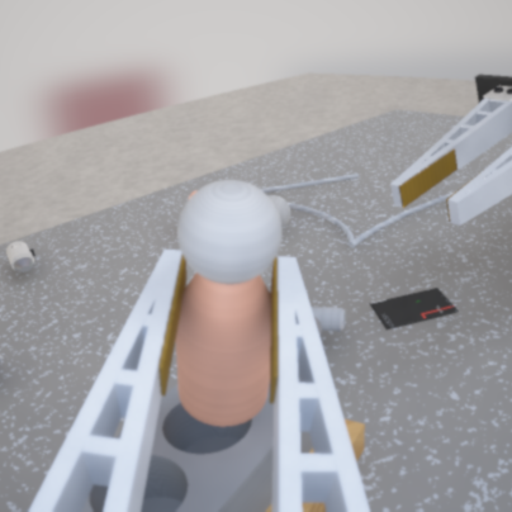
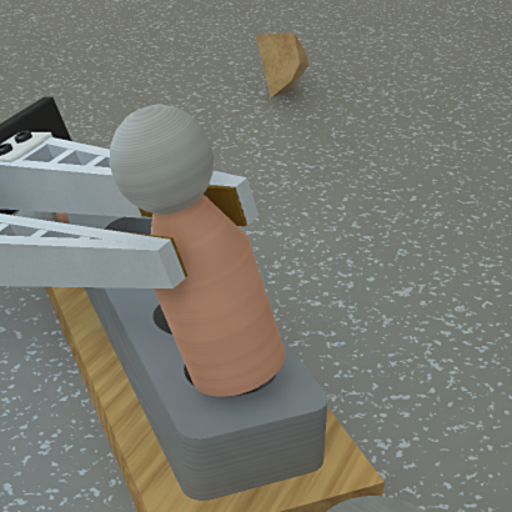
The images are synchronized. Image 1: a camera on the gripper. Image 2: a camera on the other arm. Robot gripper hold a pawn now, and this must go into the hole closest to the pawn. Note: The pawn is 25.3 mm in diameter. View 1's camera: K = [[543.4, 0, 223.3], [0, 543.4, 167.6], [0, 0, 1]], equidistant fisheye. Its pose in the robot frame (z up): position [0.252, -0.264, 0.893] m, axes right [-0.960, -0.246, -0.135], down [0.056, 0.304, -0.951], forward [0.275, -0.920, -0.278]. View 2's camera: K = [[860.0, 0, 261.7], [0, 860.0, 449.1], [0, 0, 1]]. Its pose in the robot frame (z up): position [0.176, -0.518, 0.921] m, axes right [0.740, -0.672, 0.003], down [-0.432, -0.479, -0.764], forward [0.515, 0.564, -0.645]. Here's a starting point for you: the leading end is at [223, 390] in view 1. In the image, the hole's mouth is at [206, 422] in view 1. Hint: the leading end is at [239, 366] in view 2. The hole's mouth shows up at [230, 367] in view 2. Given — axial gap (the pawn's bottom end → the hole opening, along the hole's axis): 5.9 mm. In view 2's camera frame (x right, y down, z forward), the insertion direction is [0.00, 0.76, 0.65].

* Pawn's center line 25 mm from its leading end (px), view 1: [225, 332]
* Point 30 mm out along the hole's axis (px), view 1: [189, 337]
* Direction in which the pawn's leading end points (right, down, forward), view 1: [-0.03, 0.87, 0.50]
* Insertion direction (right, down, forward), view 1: [0.14, 0.95, 0.28]
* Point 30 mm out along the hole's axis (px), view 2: [228, 268]
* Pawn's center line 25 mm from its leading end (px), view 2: [208, 284]
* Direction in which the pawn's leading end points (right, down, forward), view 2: [0.28, 0.73, 0.62]
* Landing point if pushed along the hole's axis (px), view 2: [239, 385]
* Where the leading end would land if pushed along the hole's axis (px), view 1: [225, 405]

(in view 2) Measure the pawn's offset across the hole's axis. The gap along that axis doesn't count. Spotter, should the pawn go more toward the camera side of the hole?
No

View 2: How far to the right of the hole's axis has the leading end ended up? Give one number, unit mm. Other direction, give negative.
2.2

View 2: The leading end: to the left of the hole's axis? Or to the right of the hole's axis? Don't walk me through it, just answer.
Right

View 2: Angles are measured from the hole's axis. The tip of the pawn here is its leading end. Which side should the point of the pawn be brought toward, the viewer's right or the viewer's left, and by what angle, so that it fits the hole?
The viewer's left, 16°

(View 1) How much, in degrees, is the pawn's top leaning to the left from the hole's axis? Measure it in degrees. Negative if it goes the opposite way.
-7
